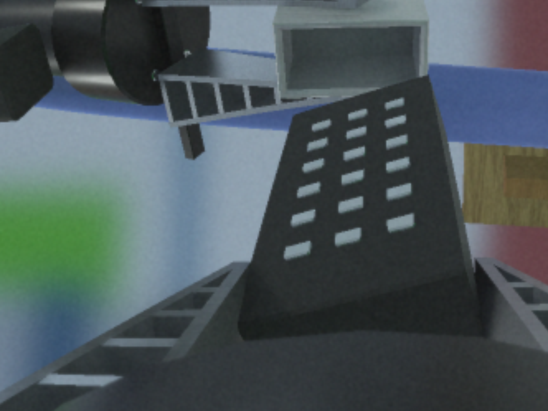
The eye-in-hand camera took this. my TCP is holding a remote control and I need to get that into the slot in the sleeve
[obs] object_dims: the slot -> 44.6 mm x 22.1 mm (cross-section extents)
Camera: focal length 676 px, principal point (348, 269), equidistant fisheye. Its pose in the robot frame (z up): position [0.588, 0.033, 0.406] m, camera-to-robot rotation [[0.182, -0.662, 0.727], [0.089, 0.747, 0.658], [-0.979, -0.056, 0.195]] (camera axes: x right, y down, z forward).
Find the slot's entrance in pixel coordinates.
(351, 59)

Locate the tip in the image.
(369, 121)

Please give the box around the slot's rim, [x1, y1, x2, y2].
[281, 28, 421, 91]

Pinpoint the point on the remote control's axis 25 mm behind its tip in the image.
(368, 158)

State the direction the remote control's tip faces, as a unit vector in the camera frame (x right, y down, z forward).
[0.04, -0.58, 0.81]

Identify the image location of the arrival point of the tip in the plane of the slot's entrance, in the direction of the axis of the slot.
(367, 77)

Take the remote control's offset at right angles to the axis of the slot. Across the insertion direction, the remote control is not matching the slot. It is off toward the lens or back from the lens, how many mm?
Back from the lens, 6.5 mm.

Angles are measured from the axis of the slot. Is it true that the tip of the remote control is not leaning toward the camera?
Yes

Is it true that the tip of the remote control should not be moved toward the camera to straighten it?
No

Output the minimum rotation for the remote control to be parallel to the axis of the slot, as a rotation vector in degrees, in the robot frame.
[1, -2, -6]

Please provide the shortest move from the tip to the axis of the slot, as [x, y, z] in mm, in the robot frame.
[-0.8, -6.8, 4.6]

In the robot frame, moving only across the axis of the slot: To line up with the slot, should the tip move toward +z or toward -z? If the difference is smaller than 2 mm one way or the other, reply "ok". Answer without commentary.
+z

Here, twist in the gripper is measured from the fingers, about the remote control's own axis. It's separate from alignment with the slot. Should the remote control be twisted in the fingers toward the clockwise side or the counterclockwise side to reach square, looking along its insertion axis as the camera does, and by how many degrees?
the clockwise side, 17 degrees

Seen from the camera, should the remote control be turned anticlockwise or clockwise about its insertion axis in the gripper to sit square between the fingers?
Clockwise

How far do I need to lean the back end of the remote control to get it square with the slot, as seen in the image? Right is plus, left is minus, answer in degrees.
2°

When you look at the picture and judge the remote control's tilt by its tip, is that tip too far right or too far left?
The tip is too far right.

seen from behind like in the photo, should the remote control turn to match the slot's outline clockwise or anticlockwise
clockwise

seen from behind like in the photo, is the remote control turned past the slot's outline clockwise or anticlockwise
anticlockwise
